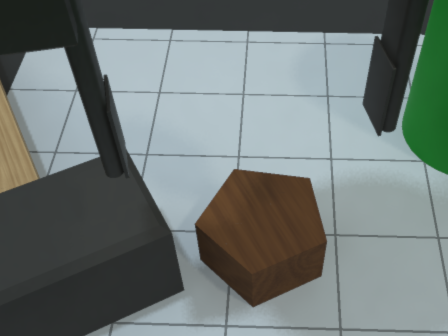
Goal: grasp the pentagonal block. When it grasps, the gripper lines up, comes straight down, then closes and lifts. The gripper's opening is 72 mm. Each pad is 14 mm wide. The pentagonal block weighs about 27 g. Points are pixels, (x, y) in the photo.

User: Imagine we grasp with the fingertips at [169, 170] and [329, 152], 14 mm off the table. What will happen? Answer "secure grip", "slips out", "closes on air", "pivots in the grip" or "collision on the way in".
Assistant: closes on air
